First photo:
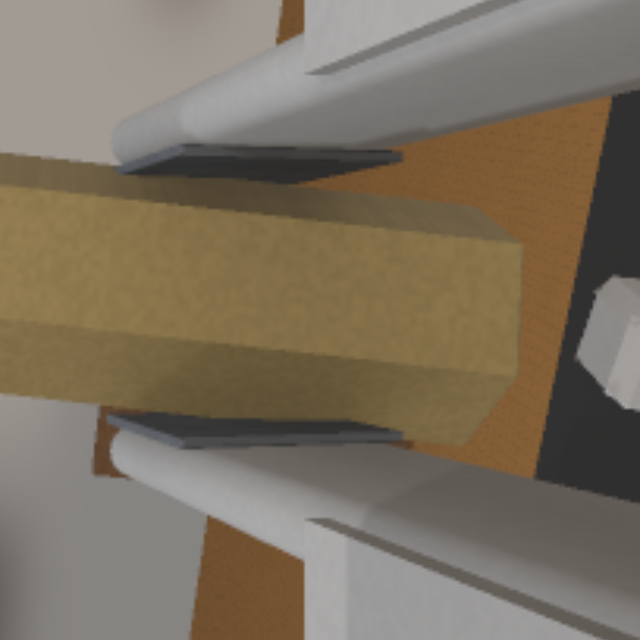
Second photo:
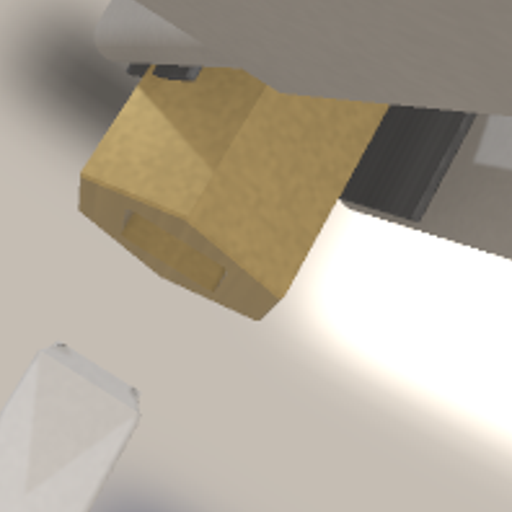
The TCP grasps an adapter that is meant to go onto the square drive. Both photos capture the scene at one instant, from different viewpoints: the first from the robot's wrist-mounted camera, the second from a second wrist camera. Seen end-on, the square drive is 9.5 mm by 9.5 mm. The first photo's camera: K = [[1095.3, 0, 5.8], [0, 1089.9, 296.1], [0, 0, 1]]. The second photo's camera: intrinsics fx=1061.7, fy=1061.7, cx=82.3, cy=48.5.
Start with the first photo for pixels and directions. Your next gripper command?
Turn the adapter 2.4° clockwise, as seen from its back end. Then guide it straight on.
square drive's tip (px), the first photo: [601, 339]
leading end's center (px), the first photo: [471, 324]
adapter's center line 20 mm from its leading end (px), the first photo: [255, 299]
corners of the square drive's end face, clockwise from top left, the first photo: [595, 284], [636, 319], [607, 397], [570, 357]
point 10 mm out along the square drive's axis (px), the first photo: [492, 328]
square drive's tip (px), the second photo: [99, 371]
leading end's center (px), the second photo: [171, 251]
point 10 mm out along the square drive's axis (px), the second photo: [159, 269]
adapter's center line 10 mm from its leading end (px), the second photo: [227, 159]
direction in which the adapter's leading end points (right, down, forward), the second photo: [-0.53, 0.77, -0.35]
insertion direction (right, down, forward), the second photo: [-0.52, 0.78, -0.35]
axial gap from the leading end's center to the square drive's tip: 12 mm
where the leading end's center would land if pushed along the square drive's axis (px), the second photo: [100, 372]
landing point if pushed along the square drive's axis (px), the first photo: [601, 337]
